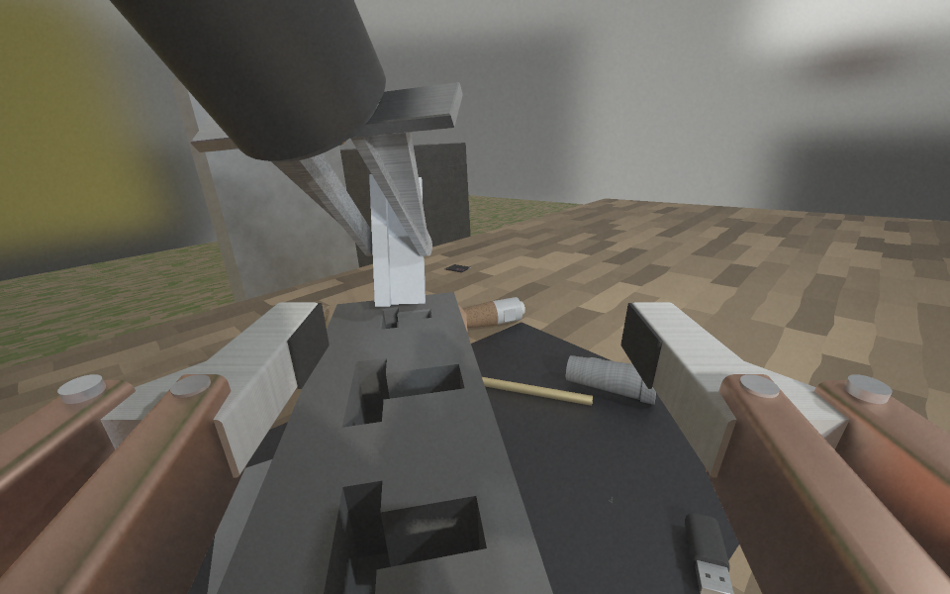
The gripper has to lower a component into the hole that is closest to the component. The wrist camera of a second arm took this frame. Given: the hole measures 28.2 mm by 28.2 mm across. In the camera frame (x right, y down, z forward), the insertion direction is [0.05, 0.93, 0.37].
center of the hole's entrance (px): x=406, y=315
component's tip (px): x=402, y=302
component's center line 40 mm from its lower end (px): x=399, y=236
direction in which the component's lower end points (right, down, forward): [0.01, 0.99, 0.11]
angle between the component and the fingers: 53.2°
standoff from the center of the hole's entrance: 6.6 mm
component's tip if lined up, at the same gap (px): x=405, y=305
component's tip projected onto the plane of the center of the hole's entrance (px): x=403, y=312
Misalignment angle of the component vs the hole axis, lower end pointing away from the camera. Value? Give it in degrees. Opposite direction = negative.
-14.5
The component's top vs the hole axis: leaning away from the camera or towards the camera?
away
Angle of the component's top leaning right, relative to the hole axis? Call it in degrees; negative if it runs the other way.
5.0
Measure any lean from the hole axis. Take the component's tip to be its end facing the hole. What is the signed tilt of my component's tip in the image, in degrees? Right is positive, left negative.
-5.0°
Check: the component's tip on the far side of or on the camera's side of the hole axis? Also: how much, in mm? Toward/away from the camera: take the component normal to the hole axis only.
far side, 5.2 mm
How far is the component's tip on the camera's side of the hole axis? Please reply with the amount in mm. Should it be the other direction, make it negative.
-5.2
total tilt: 15.3°
